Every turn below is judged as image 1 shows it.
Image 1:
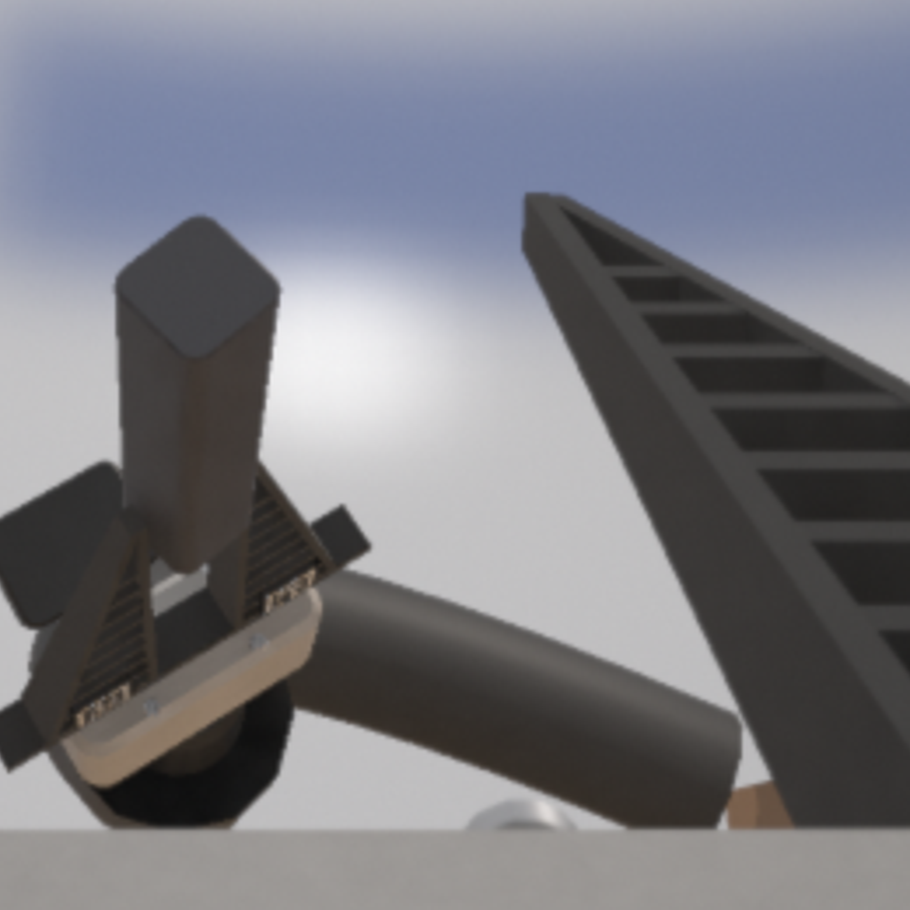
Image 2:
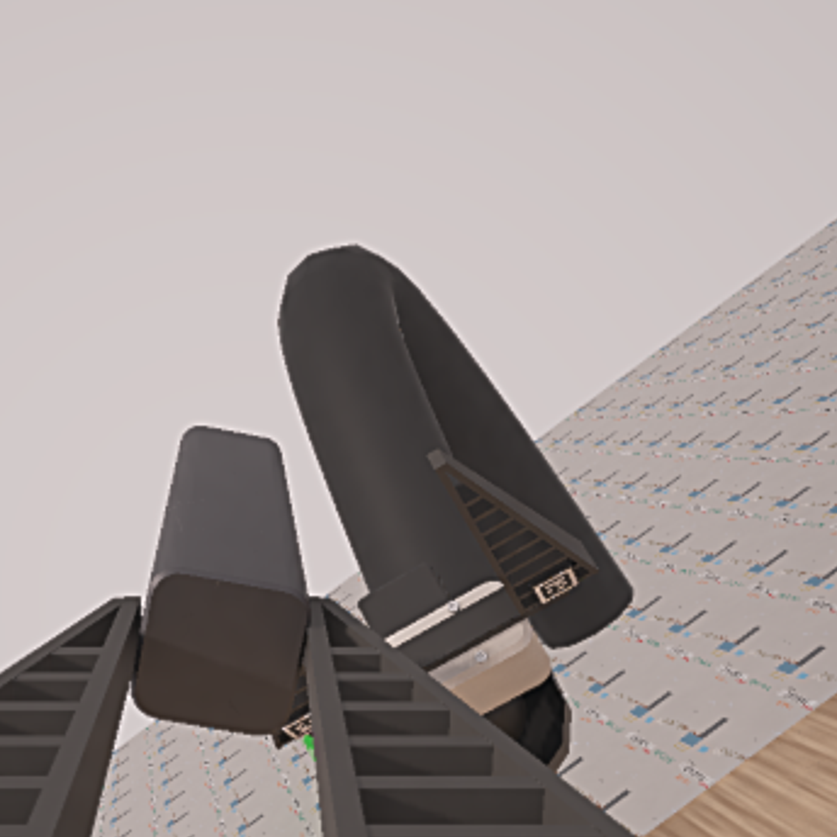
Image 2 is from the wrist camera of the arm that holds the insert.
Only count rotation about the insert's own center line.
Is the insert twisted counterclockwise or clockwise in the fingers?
Counterclockwise
